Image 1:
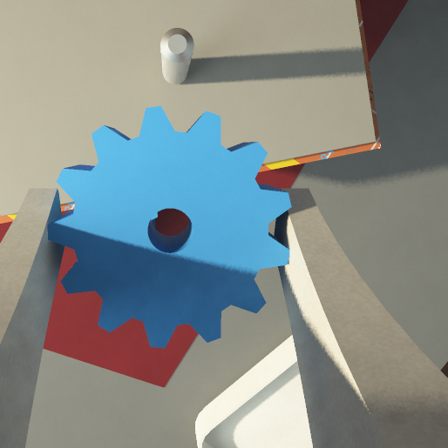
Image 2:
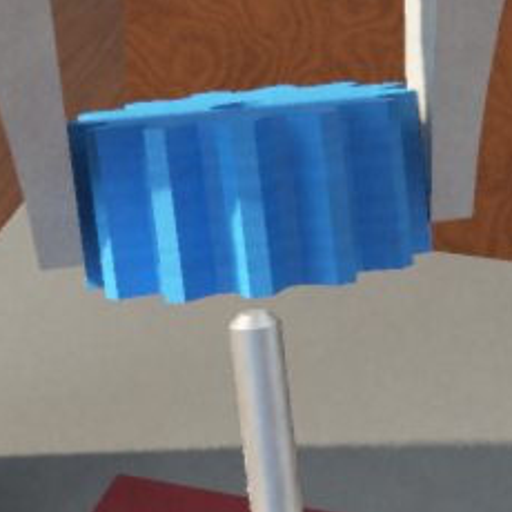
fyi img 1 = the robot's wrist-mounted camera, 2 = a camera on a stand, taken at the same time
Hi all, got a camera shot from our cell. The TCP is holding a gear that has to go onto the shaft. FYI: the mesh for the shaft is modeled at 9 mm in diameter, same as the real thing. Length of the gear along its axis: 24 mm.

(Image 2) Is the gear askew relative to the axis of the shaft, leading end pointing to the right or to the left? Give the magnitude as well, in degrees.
0°

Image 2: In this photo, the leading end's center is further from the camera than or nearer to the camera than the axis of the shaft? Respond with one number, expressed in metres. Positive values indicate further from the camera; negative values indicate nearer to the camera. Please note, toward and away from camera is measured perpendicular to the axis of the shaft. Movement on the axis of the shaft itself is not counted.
-0.0440

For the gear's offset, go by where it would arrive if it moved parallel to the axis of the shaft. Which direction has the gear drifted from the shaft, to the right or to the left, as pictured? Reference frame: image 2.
It has drifted to the right.

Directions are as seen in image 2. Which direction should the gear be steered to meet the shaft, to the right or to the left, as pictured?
It should be steered to the left.
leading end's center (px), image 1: (170, 217)
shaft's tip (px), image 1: (177, 44)
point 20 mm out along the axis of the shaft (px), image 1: (178, 29)
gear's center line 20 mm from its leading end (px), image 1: (170, 228)
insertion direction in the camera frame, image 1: [0.00, -0.15, 0.99]
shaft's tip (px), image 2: (253, 312)
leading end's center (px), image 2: (260, 264)
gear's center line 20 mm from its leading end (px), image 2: (245, 131)
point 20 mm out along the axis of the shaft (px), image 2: (240, 197)
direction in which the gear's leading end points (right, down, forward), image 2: [0.09, 0.97, 0.22]
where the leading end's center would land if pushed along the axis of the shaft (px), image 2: (272, 367)
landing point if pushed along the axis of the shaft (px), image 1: (170, 210)
